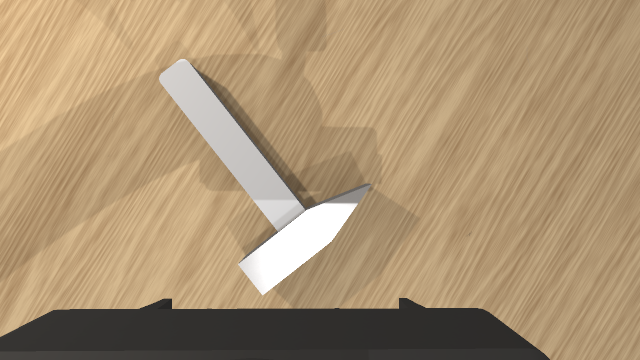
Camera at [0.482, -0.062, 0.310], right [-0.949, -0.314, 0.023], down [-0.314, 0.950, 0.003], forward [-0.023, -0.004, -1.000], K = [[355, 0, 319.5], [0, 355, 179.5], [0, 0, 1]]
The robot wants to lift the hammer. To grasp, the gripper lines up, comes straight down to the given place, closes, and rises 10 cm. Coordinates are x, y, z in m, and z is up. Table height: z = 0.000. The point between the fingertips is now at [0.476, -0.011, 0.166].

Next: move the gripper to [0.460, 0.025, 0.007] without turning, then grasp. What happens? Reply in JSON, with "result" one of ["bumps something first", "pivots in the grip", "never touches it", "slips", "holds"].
{"result": "slips"}
